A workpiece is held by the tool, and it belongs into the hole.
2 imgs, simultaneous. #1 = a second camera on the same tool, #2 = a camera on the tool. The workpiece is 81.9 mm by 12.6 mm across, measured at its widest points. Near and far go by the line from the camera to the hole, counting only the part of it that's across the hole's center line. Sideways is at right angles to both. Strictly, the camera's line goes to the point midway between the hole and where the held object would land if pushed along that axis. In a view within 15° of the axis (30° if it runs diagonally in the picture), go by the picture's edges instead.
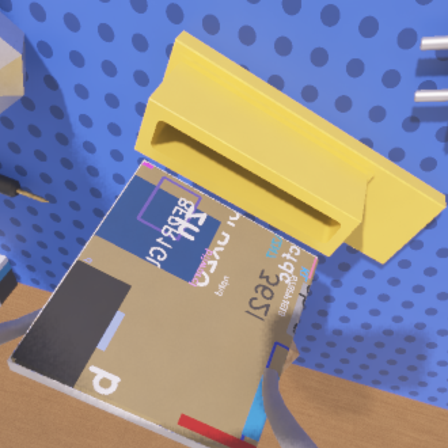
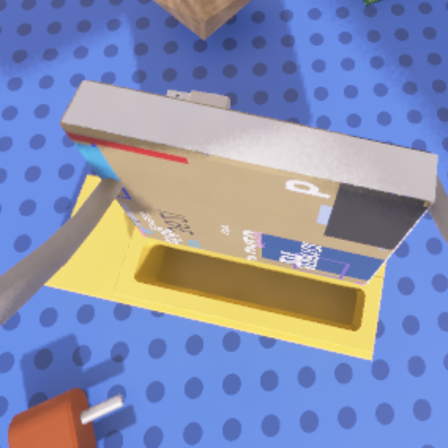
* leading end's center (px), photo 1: (231, 218)
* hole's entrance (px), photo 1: (248, 186)
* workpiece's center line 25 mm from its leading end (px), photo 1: (209, 263)
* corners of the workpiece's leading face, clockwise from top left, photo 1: (145, 160), (318, 258), (307, 269), (141, 176)
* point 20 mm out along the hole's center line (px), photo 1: (235, 216)
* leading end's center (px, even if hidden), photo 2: (257, 243)
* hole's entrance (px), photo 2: (249, 285)
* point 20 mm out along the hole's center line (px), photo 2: (243, 285)
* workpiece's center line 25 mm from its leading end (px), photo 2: (256, 223)
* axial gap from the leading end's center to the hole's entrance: 0.6 cm
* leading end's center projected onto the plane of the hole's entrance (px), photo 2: (258, 244)
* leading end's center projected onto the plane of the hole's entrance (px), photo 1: (235, 209)
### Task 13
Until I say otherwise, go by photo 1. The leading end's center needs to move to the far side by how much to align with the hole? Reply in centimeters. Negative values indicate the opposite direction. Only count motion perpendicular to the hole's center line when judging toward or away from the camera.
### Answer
-1.4
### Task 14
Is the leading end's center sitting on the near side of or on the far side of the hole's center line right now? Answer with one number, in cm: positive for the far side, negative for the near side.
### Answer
1.4
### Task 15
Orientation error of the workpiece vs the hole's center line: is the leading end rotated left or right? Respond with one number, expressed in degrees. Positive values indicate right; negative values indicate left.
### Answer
2
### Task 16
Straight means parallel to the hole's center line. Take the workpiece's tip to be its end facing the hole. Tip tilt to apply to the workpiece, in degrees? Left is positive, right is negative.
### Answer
+2°
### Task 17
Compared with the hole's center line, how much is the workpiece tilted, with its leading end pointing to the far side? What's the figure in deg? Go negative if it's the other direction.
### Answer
-10
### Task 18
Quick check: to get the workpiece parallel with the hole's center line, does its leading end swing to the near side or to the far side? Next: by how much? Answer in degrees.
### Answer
10 deg to the far side
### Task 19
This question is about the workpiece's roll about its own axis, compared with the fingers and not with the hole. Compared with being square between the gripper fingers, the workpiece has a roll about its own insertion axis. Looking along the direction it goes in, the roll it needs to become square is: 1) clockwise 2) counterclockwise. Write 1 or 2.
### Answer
2
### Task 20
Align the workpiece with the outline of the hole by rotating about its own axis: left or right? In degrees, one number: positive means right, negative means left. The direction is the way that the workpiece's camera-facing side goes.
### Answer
0
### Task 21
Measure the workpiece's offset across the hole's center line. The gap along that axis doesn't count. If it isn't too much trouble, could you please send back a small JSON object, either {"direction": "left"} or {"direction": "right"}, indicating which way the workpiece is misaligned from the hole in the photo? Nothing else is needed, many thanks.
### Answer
{"direction": "left"}
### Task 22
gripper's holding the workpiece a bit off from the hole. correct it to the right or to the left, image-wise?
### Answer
to the right
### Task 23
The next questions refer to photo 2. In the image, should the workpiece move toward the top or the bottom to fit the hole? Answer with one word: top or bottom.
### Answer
bottom
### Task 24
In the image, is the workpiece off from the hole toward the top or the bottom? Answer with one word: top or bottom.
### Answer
top
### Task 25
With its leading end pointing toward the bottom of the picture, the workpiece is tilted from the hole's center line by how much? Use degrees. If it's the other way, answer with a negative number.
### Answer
10
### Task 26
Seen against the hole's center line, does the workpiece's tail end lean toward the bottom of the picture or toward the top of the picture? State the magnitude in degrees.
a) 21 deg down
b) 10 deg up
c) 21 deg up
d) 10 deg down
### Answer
b
